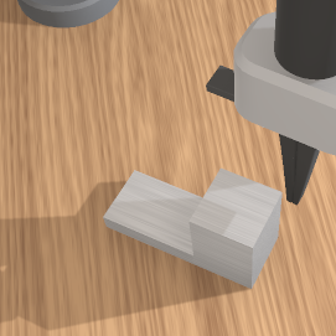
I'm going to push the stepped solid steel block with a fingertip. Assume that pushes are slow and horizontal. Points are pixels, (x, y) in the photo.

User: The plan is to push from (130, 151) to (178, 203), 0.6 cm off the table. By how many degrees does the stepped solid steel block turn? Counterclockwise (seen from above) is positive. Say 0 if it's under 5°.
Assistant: 13
